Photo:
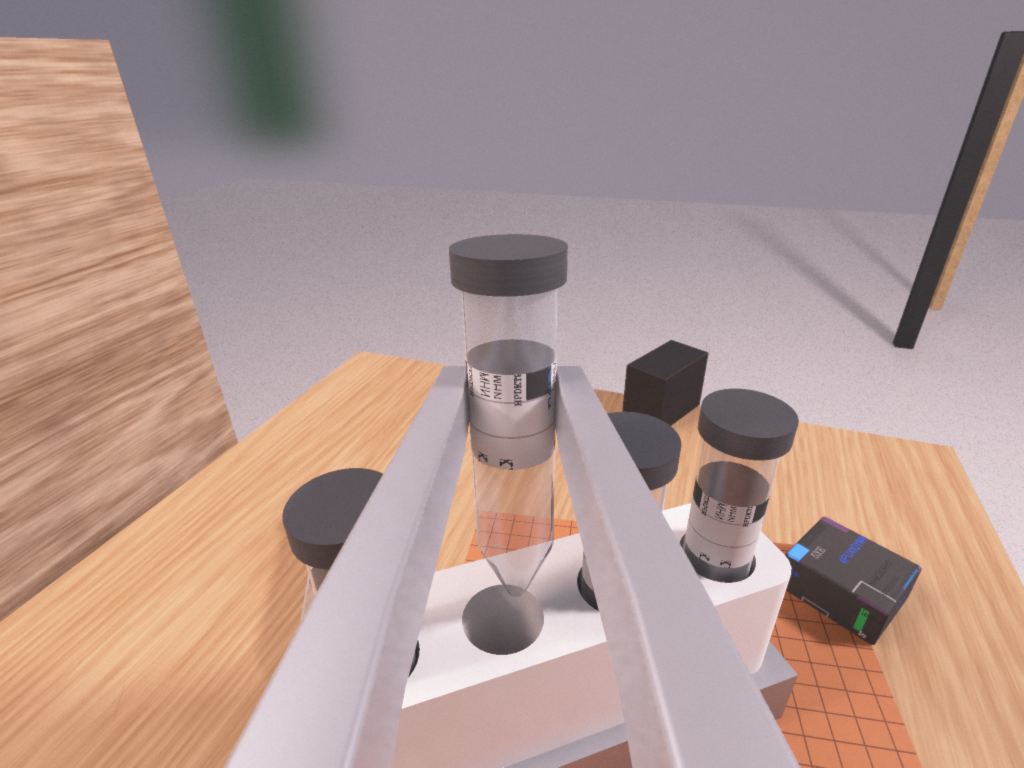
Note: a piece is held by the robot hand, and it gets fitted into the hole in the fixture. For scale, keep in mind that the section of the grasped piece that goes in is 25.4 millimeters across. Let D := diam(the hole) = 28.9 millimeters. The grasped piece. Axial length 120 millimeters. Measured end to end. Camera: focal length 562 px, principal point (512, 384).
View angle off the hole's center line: 38°
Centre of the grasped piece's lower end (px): (516, 590)
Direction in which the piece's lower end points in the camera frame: [0.02, 0.90, 0.44]

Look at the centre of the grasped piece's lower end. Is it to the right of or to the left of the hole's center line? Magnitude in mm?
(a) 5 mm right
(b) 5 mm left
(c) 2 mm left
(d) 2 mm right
a
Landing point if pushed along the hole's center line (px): (517, 607)
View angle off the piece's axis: 44°
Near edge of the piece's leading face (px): (516, 597)

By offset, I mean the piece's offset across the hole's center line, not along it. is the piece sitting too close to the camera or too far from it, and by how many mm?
too far from the camera, 4 mm

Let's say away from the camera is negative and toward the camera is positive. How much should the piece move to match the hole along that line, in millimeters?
+4 mm

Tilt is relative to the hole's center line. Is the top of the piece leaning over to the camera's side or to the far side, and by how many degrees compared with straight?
To the far side, 4 degrees.

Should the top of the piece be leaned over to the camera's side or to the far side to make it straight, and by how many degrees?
To the camera's side, 4 degrees.
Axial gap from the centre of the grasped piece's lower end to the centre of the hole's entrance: 9 mm
